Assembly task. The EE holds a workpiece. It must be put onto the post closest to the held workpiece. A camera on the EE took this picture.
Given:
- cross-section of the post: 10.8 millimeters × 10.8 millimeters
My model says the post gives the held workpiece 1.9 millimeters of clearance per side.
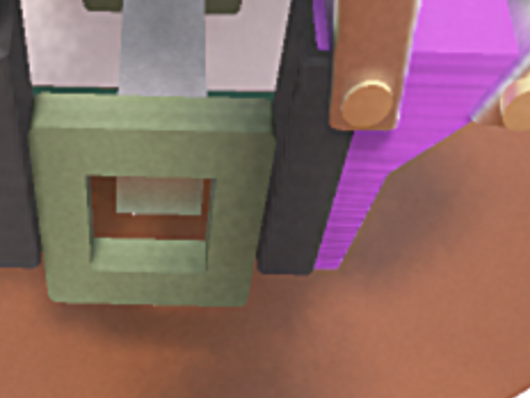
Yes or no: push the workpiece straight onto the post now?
Yes. It's lined up and straight, so push it straight on.
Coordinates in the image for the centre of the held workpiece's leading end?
x=150, y=193
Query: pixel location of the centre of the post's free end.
x=160, y=179
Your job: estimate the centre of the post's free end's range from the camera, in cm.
10.9 cm
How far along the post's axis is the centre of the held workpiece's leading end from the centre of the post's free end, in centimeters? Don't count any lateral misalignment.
0.17 cm
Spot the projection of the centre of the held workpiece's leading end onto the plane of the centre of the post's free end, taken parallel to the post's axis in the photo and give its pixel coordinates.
x=150, y=184
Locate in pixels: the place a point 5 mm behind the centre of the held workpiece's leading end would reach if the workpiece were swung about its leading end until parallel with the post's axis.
x=149, y=223
